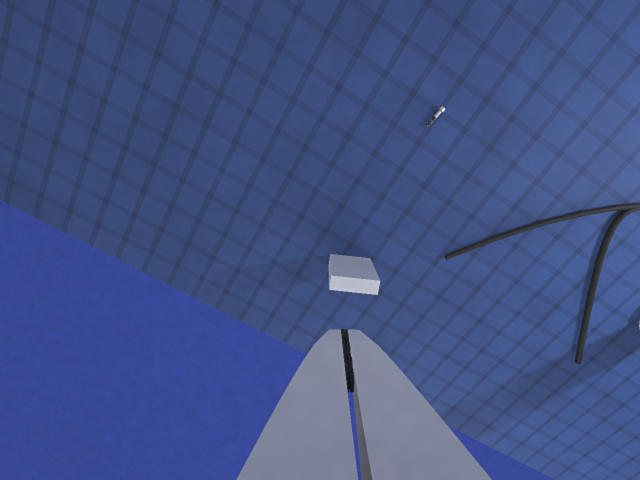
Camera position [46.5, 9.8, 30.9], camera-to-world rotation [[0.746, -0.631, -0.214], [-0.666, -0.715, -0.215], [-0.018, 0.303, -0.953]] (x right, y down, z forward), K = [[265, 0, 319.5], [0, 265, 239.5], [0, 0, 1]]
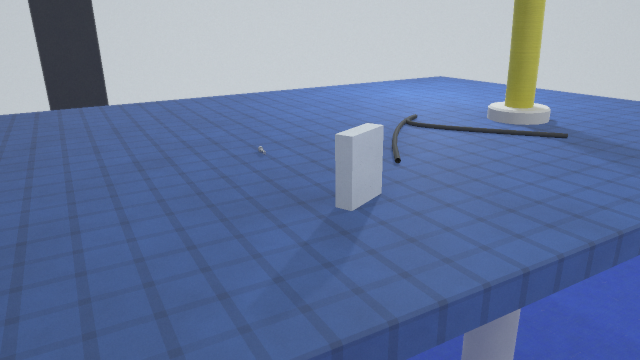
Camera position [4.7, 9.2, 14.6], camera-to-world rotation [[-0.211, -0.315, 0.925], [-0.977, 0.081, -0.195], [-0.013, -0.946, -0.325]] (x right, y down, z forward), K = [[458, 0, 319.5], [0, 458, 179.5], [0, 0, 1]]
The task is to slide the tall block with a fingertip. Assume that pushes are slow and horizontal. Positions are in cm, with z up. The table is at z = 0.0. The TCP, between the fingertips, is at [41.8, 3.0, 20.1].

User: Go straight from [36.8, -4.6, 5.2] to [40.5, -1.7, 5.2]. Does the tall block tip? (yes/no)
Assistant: yes
